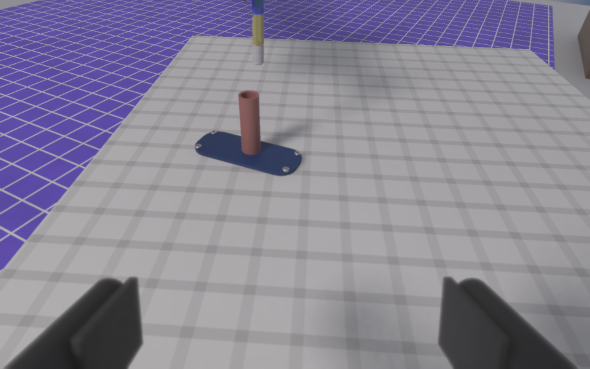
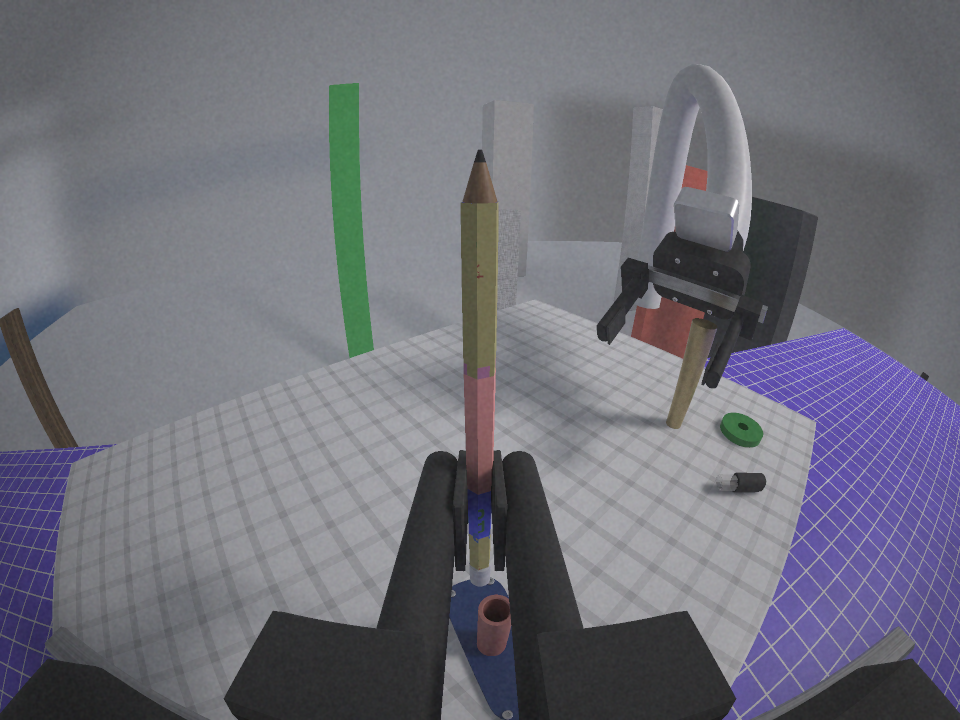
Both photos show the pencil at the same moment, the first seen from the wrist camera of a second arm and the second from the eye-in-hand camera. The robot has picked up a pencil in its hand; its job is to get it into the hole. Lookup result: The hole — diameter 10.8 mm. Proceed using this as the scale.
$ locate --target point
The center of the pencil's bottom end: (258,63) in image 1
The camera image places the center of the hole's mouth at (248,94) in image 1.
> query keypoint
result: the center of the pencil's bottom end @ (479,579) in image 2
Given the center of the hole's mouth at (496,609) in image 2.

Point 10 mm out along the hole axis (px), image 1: (247,81)
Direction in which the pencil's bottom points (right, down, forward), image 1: [-0.04, 0.79, 0.61]
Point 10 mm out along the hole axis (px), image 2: (497,600)
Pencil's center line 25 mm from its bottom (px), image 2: (479,542)
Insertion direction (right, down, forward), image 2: [-0.02, 0.88, 0.48]
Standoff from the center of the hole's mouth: 21.4 mm
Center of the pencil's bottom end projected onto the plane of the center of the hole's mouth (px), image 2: (478,602)
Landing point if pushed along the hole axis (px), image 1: (259,93)
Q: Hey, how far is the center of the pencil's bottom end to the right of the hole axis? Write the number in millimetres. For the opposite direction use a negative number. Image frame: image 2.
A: -7.3
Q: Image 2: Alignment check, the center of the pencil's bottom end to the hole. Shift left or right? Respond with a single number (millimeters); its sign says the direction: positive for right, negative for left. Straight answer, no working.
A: +7.3
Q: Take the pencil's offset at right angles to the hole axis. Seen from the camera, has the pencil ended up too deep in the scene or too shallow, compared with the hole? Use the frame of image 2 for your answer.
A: Too deep
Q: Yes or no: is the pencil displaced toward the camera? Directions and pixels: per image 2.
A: No
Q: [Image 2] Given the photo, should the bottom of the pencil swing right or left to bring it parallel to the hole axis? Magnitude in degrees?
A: 1° left
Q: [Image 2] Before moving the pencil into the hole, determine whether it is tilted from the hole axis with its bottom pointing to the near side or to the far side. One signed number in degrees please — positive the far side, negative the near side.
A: 0
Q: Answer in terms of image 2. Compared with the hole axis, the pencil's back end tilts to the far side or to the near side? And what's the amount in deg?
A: 0°
